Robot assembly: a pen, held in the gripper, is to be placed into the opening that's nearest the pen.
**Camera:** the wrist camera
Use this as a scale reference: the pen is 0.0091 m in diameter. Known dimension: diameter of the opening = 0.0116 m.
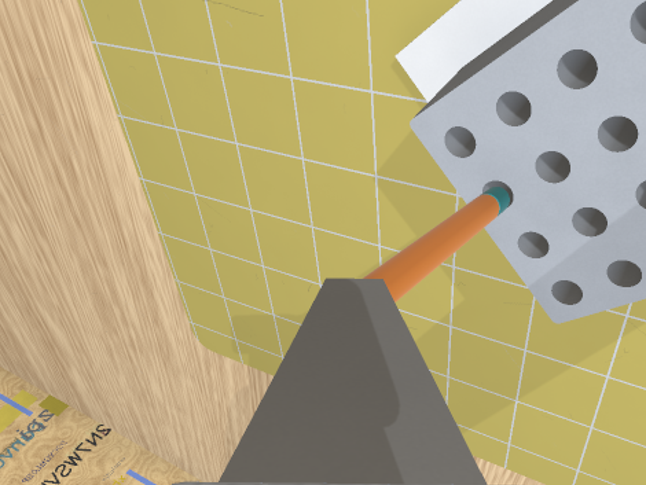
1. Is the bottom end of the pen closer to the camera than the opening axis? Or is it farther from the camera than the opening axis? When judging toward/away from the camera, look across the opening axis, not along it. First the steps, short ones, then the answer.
Leading end at [497, 199], opening at [497, 195]
Gap along the axis ≈ 8.7 mm
Pushed straight in, it lands at [506, 186]
Its miss has a component of 12.5 px closer to the camera
Scale that way ≈ 2.41 px/mm
Offset = 12.5 / 2.41 = 5.2 mm
=> closer

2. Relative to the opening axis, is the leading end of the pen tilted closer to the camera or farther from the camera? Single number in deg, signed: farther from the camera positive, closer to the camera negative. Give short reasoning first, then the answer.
Leading end at [497, 199]
50 mm back along its center line: [443, 240]
If it were straight, that would be at [436, 287]
The difference has a component of 36.5 px closer to the camera
At about 2.52 px/mm, that's 36.5 / 2.52 = 14.5 mm
Its rear end leans asin(14.5 / 50) = 17° that way, so its leading end points farther from the camera
=> 17
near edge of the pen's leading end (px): [503, 191]
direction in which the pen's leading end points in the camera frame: [0.48, -0.40, 0.78]
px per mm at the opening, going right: 2.8
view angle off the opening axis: 37°
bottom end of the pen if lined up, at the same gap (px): [488, 208]
